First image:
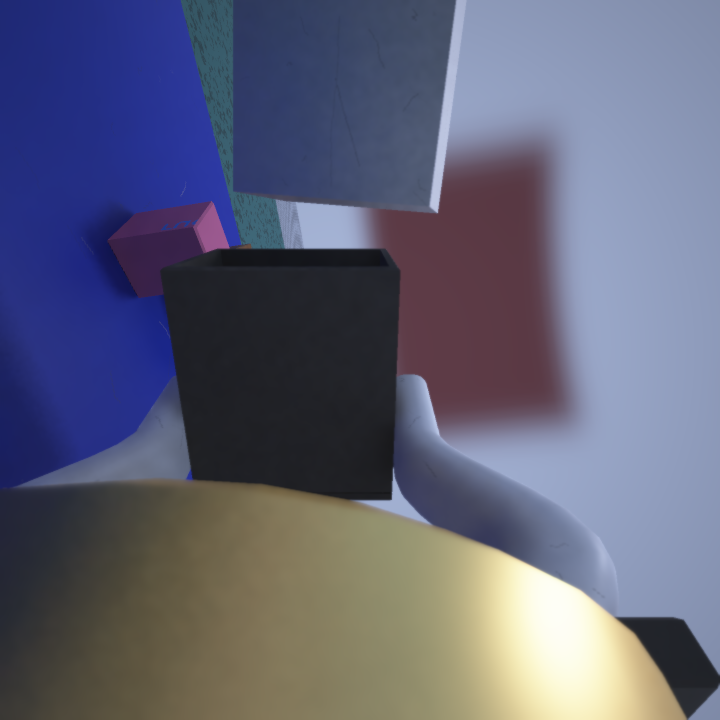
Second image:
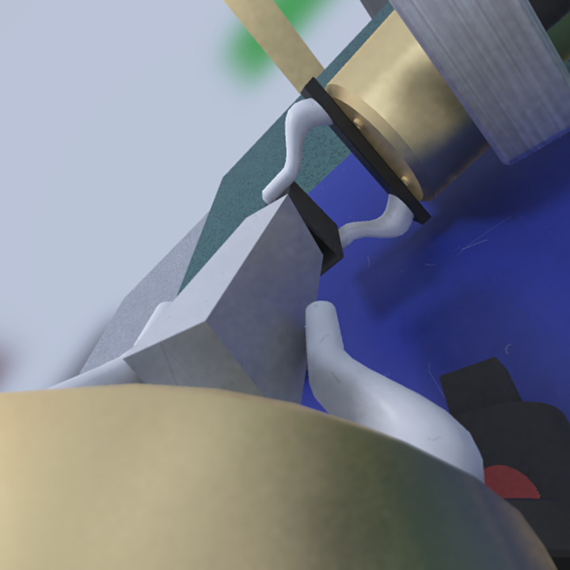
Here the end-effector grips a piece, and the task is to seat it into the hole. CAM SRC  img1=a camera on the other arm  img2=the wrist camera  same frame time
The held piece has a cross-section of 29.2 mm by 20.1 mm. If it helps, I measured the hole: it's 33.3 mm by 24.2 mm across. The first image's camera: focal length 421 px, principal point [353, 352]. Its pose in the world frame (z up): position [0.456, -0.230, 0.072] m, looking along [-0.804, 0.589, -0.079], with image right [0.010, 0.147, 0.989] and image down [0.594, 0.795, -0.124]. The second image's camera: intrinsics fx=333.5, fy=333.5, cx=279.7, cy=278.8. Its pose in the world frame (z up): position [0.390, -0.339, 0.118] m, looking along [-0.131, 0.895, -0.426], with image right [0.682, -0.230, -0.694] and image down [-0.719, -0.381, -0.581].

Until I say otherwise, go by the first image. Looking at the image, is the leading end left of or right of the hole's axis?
Right

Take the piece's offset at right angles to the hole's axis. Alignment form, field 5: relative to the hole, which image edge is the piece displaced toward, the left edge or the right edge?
Right edge

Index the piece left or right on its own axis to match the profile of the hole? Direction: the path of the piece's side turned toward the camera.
Right

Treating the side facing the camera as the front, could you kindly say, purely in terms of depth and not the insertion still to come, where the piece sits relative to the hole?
In front of it

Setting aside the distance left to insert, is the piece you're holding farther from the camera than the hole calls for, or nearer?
Nearer

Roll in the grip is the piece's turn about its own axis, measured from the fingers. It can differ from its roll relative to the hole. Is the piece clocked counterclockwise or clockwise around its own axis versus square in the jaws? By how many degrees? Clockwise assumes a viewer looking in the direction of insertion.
Counterclockwise, 30°

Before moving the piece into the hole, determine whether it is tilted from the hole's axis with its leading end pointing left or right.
Left

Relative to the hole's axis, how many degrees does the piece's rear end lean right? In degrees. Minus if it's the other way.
5

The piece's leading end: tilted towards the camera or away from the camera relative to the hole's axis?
Towards
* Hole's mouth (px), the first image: [292, 256]
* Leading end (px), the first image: [344, 203]
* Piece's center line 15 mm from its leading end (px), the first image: [352, 100]
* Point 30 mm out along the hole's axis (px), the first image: [283, 62]
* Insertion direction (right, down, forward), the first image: [0.00, 0.94, 0.34]
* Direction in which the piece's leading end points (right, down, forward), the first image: [-0.08, 0.95, 0.29]
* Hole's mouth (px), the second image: [294, 250]
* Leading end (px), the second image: [285, 236]
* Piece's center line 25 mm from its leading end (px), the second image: [273, 261]
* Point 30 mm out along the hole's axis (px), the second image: [291, 282]
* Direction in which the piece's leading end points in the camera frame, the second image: [0.17, -0.46, 0.87]
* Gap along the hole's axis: 9.1 mm
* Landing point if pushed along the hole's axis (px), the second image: [286, 229]
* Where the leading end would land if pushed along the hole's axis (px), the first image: [345, 259]

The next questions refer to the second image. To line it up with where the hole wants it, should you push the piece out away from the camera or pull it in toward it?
Push out

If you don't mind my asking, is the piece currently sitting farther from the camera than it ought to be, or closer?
closer
